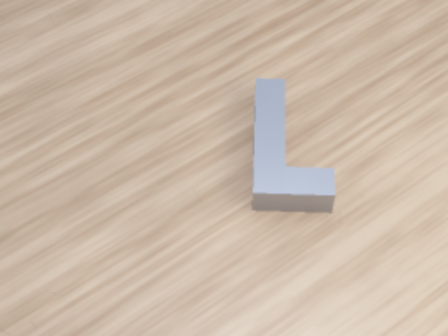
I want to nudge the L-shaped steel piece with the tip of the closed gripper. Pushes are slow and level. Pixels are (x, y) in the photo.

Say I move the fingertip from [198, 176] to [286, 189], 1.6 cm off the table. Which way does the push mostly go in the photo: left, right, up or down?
right

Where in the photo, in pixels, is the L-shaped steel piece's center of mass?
[278, 153]

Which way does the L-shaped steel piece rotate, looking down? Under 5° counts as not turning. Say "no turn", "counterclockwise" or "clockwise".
counterclockwise
